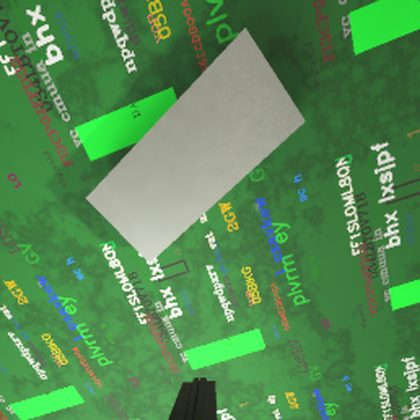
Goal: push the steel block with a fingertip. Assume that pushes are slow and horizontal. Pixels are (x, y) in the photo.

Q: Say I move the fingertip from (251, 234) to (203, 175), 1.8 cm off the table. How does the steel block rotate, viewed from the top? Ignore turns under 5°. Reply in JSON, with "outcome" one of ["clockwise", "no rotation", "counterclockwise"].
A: {"outcome": "no rotation"}
